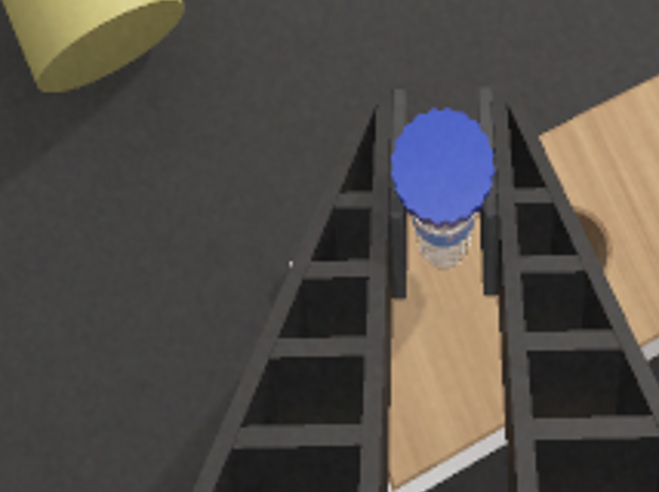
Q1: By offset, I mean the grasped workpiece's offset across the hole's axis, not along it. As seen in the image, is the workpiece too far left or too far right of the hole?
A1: Too far left

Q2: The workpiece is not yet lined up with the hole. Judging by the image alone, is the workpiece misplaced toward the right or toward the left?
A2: Toward the left

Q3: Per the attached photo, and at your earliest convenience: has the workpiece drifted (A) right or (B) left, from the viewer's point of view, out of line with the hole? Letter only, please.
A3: B

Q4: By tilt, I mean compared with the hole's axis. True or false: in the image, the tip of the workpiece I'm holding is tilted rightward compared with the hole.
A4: True

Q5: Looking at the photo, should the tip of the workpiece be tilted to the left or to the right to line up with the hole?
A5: To the left.

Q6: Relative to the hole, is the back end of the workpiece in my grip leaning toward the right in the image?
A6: No

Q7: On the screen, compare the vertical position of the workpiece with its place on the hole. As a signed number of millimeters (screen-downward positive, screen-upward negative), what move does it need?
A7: +0.7 mm
